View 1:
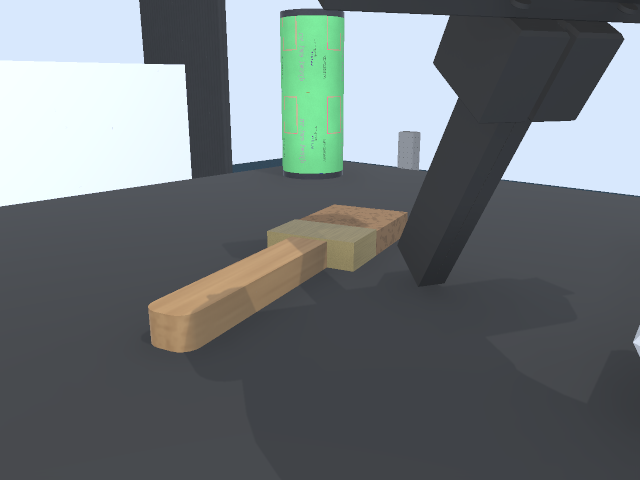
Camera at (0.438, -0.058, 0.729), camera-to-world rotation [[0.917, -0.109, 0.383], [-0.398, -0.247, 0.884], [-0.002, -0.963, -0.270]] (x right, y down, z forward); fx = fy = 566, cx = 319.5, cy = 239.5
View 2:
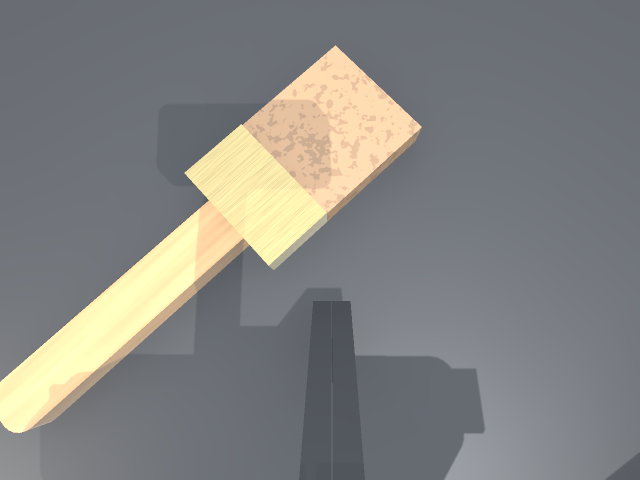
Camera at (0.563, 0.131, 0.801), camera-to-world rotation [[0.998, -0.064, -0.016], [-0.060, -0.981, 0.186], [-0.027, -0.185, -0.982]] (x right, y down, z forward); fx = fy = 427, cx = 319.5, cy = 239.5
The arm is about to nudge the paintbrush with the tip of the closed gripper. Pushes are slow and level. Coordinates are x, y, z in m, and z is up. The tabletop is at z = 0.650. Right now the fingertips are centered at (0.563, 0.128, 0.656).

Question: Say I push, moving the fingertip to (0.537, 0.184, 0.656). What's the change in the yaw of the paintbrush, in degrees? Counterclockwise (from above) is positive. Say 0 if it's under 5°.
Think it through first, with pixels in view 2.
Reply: The push goes from (331, 328) to (249, 172).
In view 2, it goes mostly up.
The center of mass is at (237, 216).
The push's line passes right of the center of mass.
Pushing up, right of the center of mass, turns it counterclockwise.
Answer: 24
